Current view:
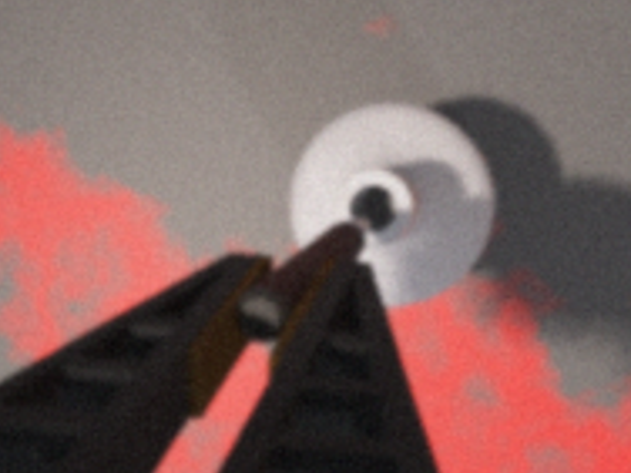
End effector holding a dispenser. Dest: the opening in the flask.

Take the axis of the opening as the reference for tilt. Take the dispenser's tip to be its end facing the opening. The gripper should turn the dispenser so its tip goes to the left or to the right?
So the tip goes to the left.

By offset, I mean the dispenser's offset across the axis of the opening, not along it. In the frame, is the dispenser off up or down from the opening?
down

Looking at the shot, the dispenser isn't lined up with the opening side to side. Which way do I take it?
Right

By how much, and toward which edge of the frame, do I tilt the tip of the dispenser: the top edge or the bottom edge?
7° toward the bottom edge

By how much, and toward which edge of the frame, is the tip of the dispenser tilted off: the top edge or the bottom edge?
7° toward the top edge

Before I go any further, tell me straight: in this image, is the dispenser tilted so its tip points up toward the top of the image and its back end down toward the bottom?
Yes
